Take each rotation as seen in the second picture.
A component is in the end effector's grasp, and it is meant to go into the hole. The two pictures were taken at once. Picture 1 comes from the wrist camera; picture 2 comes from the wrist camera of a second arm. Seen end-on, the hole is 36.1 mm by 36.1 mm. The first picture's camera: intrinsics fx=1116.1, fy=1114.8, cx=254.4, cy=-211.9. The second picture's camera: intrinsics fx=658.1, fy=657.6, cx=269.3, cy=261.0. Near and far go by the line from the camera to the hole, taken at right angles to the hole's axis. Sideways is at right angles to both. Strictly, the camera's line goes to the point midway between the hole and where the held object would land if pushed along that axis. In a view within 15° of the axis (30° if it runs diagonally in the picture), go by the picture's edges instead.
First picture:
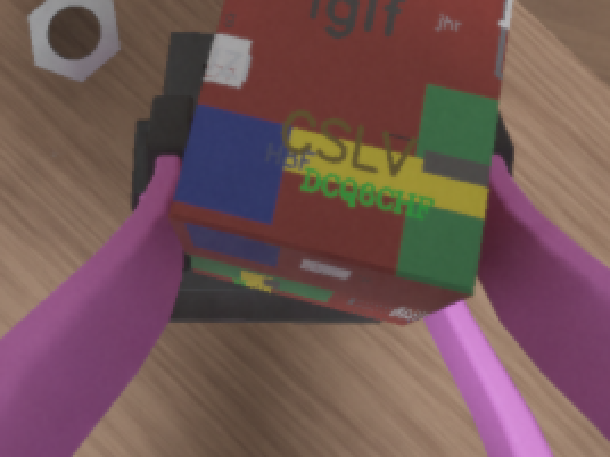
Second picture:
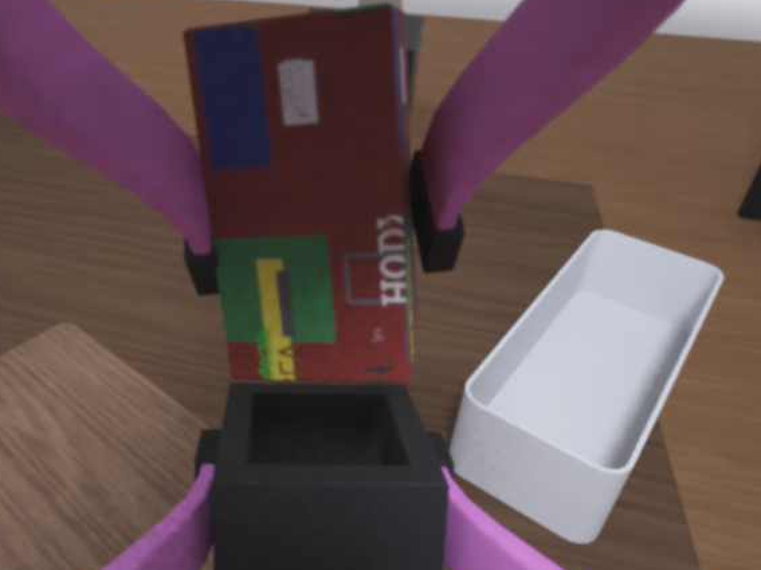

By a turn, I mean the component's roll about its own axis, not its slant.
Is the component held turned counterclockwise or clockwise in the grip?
clockwise
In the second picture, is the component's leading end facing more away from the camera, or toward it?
away
